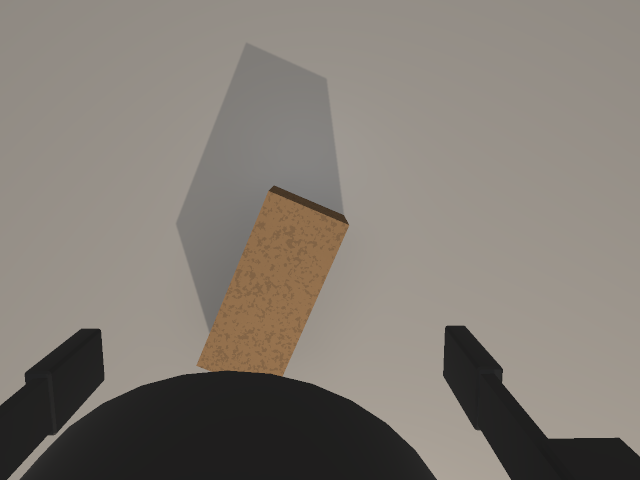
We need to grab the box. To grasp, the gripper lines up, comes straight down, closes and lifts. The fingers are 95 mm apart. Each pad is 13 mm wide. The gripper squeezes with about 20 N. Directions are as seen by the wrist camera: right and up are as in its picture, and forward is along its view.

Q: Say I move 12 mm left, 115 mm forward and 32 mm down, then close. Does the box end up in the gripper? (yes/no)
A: no

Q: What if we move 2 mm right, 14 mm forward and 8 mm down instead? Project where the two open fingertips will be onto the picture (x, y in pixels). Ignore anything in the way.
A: (129, 372) and (439, 369)

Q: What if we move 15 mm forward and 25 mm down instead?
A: (123, 424) and (432, 421)

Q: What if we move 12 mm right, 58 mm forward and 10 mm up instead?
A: (195, 297) and (438, 295)
